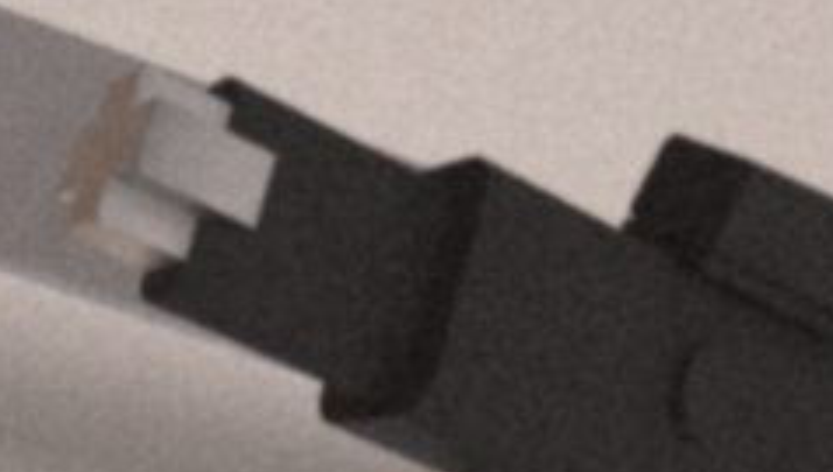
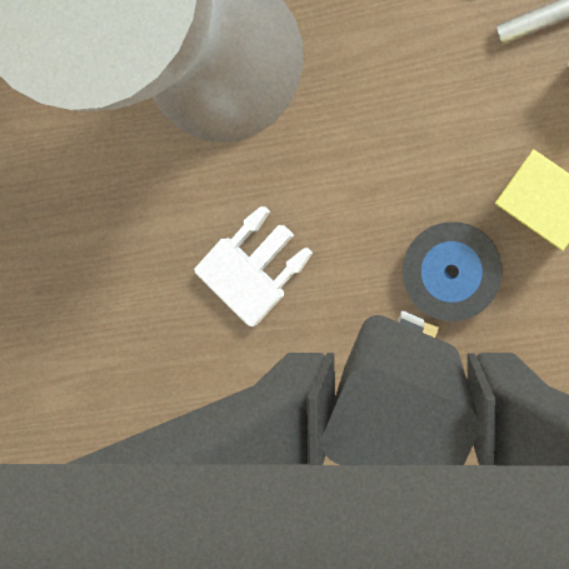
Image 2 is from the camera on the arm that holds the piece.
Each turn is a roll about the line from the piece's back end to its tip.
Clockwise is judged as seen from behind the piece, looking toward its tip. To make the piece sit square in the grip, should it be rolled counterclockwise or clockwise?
counterclockwise
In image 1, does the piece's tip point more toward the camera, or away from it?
toward
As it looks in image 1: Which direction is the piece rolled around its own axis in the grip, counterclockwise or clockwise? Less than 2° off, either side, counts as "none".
counterclockwise
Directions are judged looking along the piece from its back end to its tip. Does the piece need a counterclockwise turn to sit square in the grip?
yes
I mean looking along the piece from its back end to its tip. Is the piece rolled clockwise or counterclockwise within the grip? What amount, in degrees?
23° clockwise
